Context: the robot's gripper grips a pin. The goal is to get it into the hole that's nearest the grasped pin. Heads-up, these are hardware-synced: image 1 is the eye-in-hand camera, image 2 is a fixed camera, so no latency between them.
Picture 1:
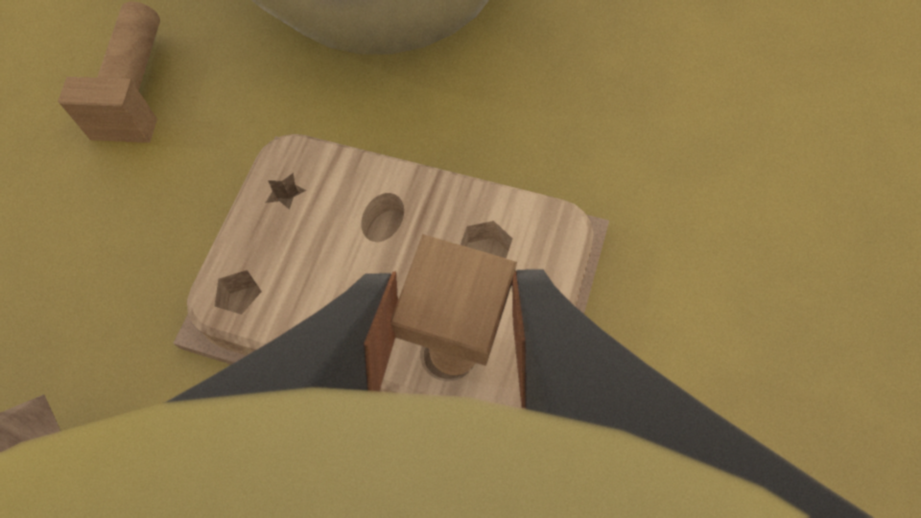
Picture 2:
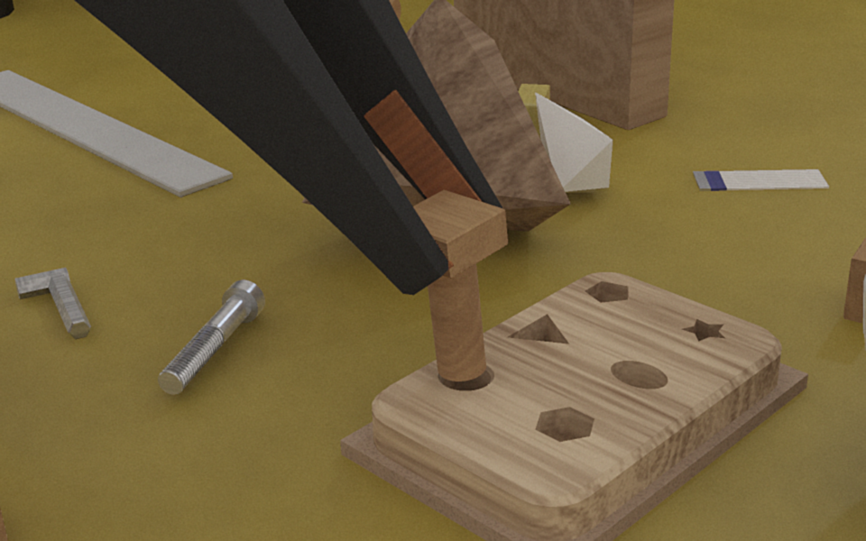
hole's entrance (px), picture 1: (448, 353)
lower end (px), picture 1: (454, 350)
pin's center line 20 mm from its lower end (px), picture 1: (454, 327)
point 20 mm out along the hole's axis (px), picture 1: (443, 327)
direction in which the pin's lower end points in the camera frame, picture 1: [-0.01, 0.37, 0.93]
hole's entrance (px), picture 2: (466, 375)
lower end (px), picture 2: (461, 367)
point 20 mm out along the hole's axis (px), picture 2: (464, 309)
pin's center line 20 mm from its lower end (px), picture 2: (454, 301)
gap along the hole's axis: 3.4 mm
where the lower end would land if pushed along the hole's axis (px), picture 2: (462, 378)
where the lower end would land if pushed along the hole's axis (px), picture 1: (454, 354)
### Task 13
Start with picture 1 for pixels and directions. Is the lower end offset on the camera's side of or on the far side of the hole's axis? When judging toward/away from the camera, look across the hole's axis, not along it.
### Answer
camera's side
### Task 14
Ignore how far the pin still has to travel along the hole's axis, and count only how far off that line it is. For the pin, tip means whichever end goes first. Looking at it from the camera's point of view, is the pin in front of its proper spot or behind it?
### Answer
front
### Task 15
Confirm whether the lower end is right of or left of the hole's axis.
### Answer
right
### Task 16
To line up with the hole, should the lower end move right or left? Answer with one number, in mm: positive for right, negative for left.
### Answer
-1.6
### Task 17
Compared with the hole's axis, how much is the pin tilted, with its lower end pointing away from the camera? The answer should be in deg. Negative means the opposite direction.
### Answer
3.8
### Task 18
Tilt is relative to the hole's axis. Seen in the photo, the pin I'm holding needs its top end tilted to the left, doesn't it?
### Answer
Yes
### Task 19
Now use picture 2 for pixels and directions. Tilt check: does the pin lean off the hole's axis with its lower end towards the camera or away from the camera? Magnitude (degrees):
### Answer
1.3° away
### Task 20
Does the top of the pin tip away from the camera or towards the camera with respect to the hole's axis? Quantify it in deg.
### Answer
1.3° towards
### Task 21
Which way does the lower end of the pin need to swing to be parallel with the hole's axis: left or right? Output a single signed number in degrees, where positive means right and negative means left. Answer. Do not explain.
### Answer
-4.3
